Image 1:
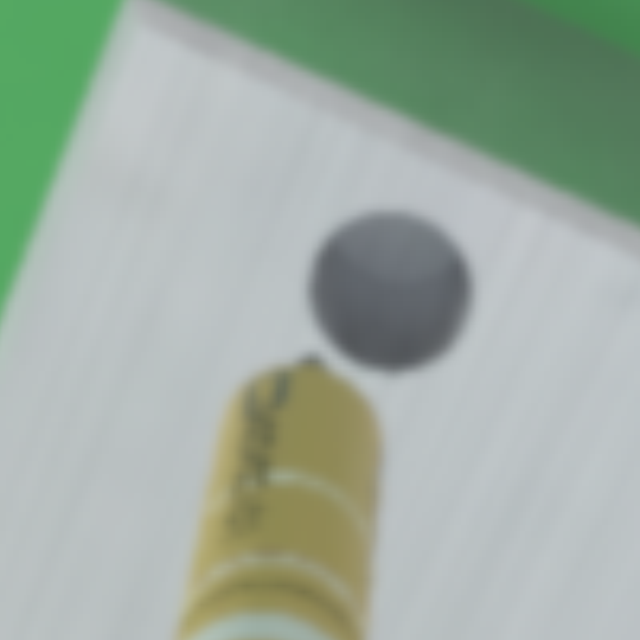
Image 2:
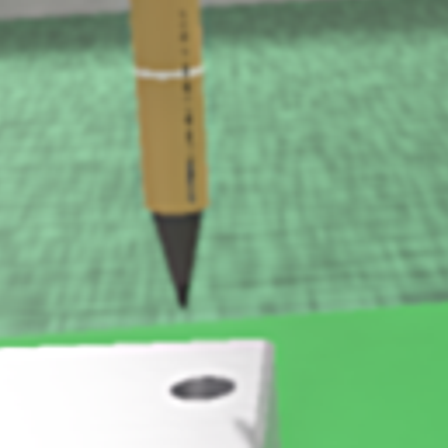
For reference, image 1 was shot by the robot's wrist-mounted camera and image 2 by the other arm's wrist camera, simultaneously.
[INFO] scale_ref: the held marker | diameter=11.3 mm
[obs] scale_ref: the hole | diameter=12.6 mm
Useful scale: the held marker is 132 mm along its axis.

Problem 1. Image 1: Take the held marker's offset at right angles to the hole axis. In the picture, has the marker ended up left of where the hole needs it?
Yes
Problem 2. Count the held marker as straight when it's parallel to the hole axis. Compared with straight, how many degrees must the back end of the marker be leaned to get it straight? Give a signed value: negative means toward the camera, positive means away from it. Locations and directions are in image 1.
+2°
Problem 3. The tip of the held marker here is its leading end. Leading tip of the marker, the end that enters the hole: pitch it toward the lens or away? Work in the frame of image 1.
Toward the lens
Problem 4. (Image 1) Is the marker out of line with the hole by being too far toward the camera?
No
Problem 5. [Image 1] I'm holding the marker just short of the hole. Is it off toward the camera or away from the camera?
It's off away from the camera.
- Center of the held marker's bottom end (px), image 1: (312, 360)
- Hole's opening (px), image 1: (390, 292)
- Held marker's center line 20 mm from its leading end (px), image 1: (299, 451)
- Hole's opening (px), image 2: (202, 388)
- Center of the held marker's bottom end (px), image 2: (183, 308)
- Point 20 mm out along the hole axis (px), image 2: (191, 281)
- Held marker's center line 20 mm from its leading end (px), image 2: (176, 196)
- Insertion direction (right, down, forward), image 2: [0.05, 0.87, 0.50]
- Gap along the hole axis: 13.8 mm
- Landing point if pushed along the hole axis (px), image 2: (190, 379)
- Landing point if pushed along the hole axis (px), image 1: (323, 297)
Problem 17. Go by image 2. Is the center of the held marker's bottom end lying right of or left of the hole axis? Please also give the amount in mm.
Left, 2.0 mm
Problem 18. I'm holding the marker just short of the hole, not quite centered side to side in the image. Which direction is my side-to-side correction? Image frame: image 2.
Rightward.
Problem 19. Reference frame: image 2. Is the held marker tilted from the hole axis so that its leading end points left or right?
Left
